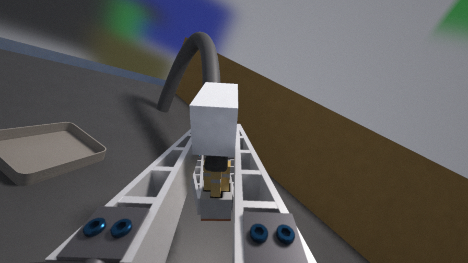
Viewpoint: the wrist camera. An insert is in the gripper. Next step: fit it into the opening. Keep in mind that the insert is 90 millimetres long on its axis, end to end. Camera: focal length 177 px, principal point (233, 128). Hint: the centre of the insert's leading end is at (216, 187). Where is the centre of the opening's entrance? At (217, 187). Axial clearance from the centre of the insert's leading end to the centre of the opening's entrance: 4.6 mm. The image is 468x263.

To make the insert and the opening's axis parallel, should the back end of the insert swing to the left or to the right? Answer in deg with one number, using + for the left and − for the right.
0

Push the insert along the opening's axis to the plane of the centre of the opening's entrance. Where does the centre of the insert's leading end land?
(216, 191)

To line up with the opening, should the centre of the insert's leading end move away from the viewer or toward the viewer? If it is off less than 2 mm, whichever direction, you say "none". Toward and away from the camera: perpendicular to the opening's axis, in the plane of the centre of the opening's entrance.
Away

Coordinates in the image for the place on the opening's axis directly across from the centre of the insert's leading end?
(217, 183)

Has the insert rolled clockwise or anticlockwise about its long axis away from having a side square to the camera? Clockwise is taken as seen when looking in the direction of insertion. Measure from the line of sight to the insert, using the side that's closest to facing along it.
Clockwise

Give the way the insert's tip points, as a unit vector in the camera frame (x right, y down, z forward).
[-0.06, 0.89, 0.45]
